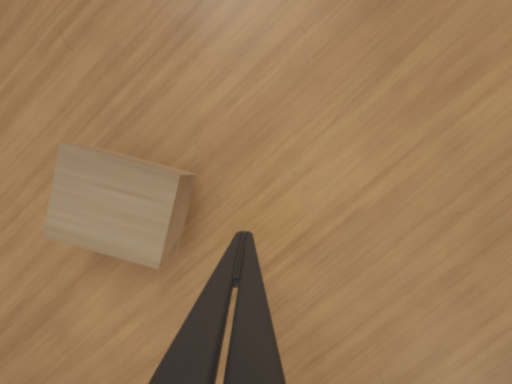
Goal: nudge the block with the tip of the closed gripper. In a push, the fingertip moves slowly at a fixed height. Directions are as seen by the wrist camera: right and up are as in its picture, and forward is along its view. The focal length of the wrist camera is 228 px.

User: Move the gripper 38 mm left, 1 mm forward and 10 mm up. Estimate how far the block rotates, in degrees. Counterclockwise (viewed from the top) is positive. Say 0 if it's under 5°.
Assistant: 0

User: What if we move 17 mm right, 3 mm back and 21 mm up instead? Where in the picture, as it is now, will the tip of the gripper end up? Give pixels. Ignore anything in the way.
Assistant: (280, 191)

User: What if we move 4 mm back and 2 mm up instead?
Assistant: (244, 231)
